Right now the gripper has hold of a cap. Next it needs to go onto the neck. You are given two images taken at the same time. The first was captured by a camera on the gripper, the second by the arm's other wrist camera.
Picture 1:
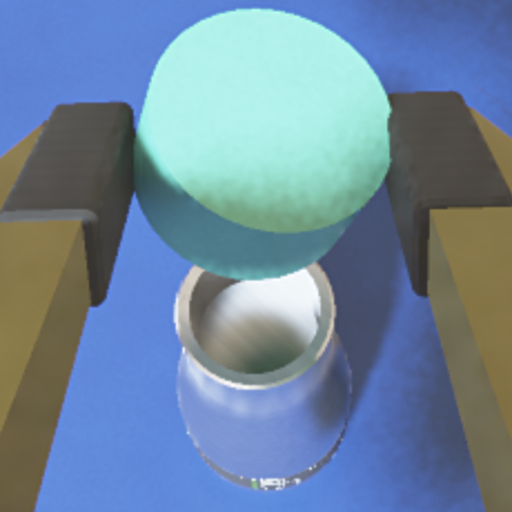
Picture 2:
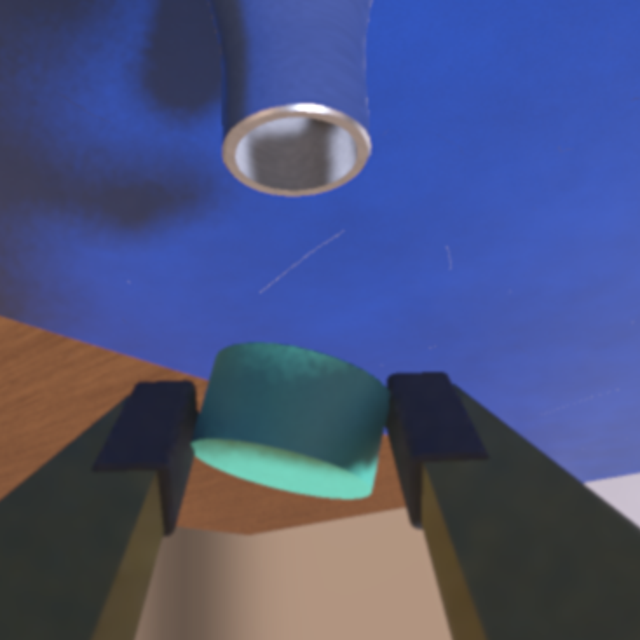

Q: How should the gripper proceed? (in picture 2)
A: Tilt the cap's back end 15.4° to the right, pivoting on its leading end. Shift the cap 4.8 mm toward the viewer. Then push it straight on.
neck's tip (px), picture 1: [254, 308]
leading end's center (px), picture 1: [244, 172]
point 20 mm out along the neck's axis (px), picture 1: [247, 256]
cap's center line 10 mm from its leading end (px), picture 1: [265, 131]
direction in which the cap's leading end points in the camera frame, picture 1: [-0.23, 0.46, 0.86]
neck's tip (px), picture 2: [296, 156]
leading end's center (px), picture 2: [302, 379]
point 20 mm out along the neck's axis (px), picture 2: [301, 278]
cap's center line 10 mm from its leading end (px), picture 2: [286, 446]
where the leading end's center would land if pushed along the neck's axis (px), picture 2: [295, 175]
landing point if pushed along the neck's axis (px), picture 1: [256, 275]
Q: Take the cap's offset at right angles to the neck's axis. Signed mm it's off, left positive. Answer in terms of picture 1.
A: -0.8 mm
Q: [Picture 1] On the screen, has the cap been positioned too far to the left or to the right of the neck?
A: It has been positioned too far to the right.
